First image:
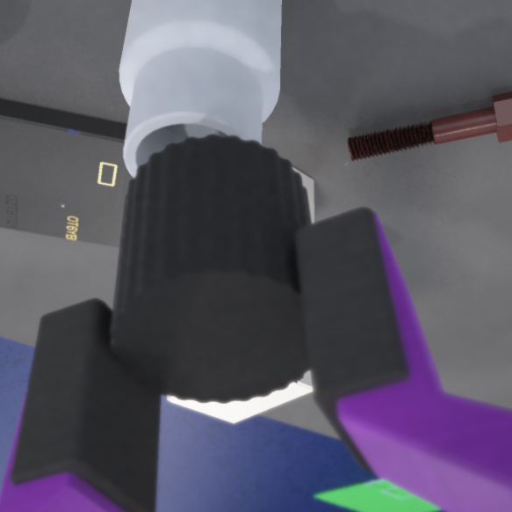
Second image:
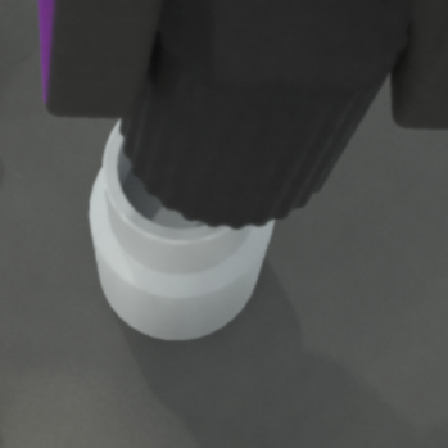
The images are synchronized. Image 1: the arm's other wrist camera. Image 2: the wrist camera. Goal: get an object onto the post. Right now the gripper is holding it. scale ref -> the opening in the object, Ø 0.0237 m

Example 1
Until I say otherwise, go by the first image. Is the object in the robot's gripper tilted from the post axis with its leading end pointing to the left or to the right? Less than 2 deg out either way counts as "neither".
Left
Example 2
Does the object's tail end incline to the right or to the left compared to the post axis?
Right
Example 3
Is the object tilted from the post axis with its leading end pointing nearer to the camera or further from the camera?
Further
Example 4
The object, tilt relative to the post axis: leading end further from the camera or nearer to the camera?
Further
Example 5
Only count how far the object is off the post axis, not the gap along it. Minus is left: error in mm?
4.6 mm
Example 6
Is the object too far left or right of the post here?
right
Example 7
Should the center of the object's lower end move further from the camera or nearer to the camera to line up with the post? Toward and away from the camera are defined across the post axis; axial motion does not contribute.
Further
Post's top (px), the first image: (191, 163)
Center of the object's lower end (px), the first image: (217, 209)
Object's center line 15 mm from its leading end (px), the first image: (218, 282)
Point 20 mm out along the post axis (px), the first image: (181, 266)
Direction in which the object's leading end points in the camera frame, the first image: [-0.04, -0.75, 0.67]
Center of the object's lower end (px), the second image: (229, 128)
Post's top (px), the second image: (184, 163)
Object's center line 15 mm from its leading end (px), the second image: (256, 56)
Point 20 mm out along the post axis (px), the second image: (188, 99)
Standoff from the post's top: 10.9 mm
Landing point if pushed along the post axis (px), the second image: (224, 161)
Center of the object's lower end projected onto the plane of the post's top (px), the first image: (221, 155)
